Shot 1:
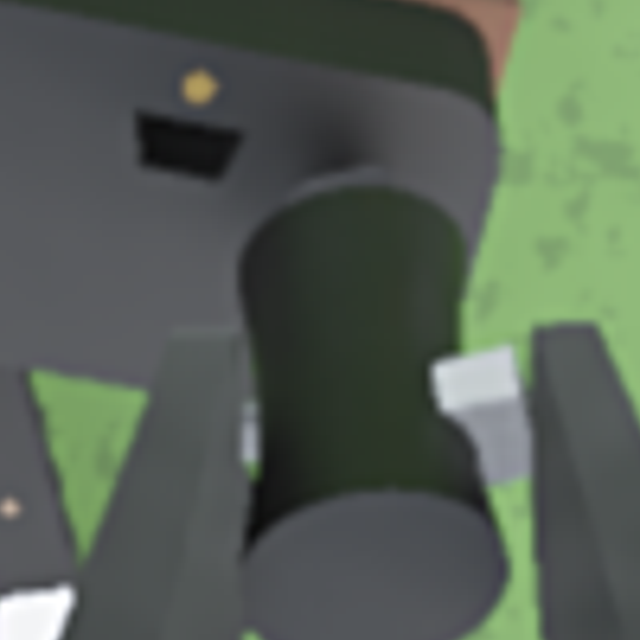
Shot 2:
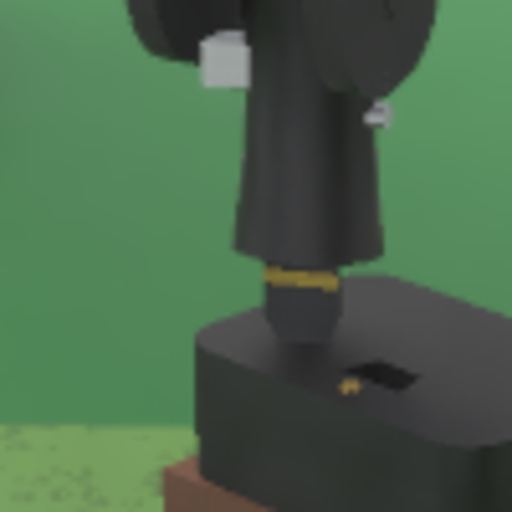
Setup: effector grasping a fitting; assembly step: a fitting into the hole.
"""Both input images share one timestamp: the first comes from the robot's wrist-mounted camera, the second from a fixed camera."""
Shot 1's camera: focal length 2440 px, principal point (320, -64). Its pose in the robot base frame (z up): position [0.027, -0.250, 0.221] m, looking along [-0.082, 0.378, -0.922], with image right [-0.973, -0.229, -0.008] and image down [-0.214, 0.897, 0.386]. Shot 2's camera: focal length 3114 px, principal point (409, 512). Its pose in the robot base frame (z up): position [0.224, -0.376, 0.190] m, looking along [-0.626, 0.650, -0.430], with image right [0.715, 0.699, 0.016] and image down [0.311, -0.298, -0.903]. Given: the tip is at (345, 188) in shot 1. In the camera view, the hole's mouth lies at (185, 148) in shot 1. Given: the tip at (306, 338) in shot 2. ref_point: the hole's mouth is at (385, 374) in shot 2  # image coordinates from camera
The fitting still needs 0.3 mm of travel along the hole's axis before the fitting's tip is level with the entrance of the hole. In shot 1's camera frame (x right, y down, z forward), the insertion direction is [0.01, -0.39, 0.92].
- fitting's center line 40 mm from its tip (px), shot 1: (372, 577)
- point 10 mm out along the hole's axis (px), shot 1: (176, 217)
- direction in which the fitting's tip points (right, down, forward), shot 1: [-0.03, -0.47, 0.88]
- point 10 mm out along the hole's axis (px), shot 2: (386, 282)
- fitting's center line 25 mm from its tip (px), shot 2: (310, 102)
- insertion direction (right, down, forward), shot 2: [-0.02, 0.90, 0.43]
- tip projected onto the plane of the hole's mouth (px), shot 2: (306, 341)
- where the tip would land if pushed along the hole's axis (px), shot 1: (345, 186)
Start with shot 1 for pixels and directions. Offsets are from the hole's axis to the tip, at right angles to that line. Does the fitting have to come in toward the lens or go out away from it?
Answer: in
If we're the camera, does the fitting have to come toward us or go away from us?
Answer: toward us
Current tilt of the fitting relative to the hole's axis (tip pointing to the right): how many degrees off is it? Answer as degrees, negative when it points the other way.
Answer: -2
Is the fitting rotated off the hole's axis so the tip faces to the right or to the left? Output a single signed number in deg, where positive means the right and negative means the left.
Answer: -2
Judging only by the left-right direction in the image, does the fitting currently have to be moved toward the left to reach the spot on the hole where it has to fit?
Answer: Yes
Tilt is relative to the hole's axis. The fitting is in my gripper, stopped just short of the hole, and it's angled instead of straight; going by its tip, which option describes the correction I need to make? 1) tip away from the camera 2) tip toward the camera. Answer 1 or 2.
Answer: 1
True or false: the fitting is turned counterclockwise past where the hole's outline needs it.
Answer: True
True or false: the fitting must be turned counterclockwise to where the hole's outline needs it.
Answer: False
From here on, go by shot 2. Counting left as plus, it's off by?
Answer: 8.2 mm
